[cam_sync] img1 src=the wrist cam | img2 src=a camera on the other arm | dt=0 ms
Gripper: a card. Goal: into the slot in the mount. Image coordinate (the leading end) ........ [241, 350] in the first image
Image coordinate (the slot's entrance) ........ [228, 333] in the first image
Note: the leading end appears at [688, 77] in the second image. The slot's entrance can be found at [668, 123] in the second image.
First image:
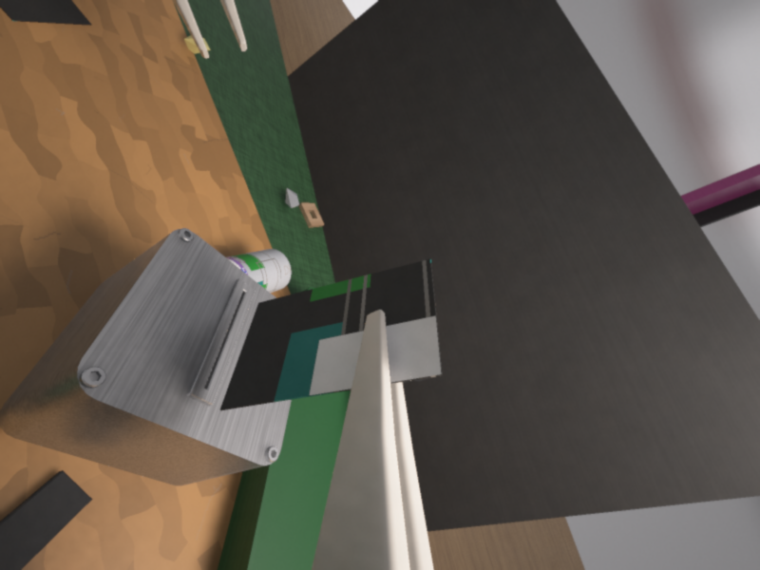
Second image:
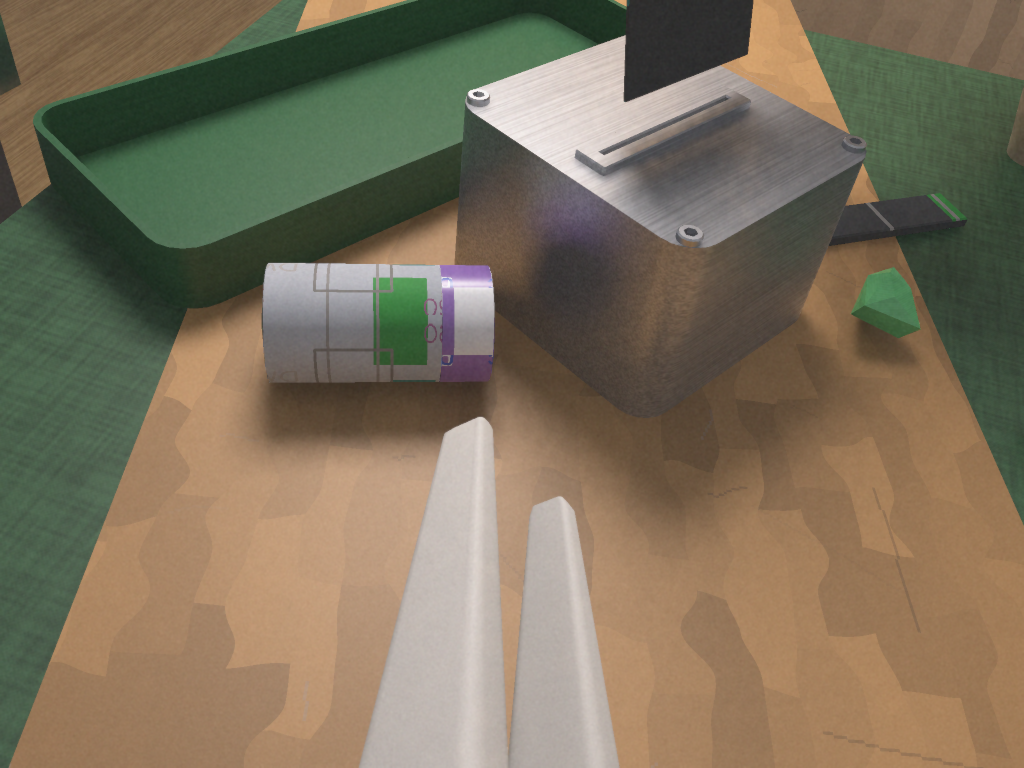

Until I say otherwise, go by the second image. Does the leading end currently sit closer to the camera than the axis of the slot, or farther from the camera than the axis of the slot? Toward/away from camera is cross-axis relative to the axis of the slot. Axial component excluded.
farther
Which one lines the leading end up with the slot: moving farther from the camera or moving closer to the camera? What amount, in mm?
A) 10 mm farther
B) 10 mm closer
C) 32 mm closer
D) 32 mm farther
B
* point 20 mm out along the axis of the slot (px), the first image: [258, 319]
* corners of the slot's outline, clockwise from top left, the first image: [243, 291], [245, 293], [208, 386], [206, 385]
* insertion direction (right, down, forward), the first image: [-0.83, 0.38, 0.40]
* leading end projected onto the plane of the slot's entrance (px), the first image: [227, 356]
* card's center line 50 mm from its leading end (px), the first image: [346, 327]
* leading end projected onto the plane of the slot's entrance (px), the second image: [681, 107]
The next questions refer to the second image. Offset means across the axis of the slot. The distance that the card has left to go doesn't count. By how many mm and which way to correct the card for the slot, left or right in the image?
3 mm left
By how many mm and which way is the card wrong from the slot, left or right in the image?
3 mm right
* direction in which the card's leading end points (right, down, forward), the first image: [-0.93, 0.23, 0.28]
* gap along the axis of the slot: 9 mm
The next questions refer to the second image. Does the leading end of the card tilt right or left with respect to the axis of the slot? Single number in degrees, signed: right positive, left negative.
+10
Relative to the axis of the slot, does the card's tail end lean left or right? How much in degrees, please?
left, 10°
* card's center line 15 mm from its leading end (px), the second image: [692, 21]
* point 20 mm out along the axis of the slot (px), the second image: [684, 55]
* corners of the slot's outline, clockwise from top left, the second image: [603, 150], [724, 96], [727, 98], [606, 152]
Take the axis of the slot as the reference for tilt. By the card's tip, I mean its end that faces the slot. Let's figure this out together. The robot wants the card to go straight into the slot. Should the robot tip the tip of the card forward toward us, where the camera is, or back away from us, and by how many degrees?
Back away from us, 8 degrees.
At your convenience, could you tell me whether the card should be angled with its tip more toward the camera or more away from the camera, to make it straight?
Away
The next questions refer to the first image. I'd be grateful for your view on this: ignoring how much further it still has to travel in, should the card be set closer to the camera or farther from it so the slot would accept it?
farther
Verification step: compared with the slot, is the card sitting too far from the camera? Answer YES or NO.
NO
